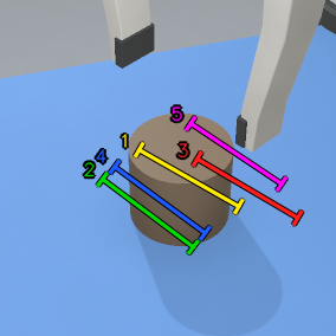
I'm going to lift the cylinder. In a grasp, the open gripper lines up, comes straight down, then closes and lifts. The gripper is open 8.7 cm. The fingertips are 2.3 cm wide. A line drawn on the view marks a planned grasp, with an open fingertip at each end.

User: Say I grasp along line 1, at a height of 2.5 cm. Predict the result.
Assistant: It's held firmly, and lifts cleanly.
